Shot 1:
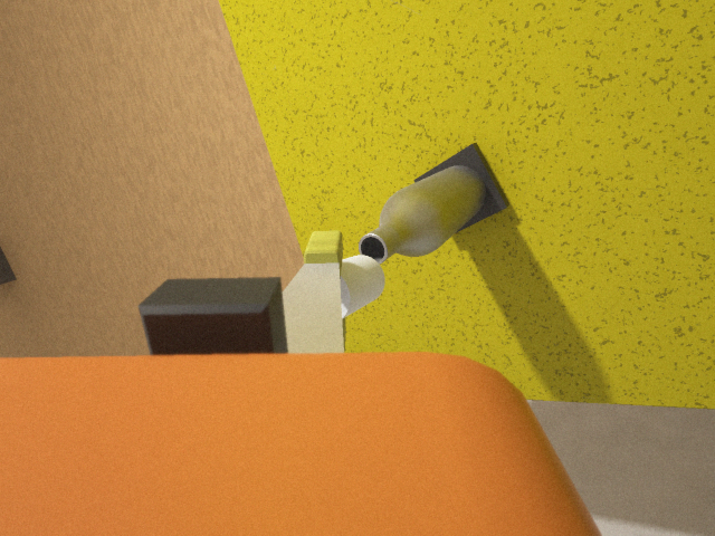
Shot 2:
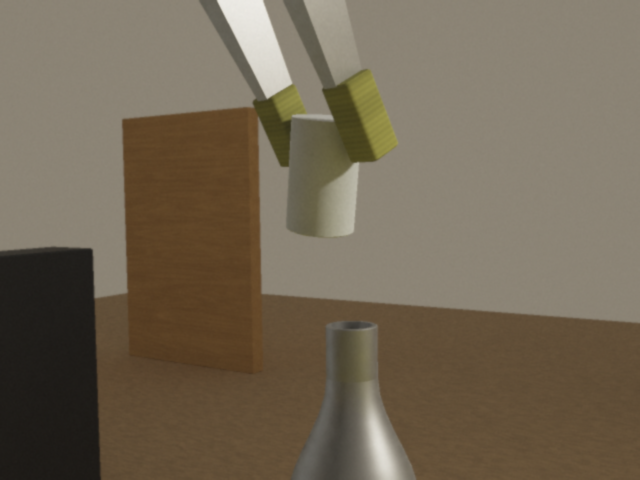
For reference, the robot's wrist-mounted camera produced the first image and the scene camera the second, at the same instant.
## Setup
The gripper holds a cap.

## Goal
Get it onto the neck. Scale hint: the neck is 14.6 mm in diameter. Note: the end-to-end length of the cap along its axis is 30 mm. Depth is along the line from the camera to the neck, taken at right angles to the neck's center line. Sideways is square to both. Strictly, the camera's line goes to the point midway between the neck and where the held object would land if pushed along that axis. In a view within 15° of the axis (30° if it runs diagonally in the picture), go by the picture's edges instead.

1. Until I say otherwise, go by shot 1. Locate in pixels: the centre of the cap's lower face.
(362, 278)
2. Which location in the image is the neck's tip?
(372, 249)
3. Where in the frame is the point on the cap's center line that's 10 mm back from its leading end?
(351, 283)
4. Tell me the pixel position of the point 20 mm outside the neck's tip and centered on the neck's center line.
(350, 264)
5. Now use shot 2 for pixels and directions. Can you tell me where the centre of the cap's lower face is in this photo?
(319, 229)
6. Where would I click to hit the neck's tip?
(351, 325)
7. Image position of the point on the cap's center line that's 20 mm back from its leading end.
(324, 156)
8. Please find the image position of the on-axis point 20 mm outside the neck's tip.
(350, 254)
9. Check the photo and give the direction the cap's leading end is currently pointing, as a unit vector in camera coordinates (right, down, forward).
[-0.06, 0.97, 0.25]
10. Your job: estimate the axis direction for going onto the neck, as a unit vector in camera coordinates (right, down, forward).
[0.01, 1.00, 0.06]
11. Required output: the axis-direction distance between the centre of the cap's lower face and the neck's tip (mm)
27.5
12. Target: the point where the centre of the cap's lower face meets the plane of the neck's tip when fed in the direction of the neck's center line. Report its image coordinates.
(321, 328)
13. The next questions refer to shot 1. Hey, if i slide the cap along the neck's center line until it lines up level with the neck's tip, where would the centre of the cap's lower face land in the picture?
(392, 256)
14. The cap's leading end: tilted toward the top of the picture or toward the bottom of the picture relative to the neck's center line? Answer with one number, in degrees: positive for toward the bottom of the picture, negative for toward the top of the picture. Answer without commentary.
6
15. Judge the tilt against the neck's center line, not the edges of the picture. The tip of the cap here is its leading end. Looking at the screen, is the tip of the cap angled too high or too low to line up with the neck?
Too low
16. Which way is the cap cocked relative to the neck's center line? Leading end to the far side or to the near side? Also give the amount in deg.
10° to the far side
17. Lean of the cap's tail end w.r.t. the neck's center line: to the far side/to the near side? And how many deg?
10° to the near side
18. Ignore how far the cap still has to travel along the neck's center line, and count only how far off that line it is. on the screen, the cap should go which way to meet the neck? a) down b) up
b
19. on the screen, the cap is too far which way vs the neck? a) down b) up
a
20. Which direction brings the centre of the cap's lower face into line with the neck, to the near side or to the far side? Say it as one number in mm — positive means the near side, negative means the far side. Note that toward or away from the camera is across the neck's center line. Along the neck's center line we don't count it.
-6.5
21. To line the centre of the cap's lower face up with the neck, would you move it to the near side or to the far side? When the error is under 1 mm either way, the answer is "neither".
Far side
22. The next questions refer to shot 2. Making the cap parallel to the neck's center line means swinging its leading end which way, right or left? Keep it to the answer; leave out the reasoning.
Right
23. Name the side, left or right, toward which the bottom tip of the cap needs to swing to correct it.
right
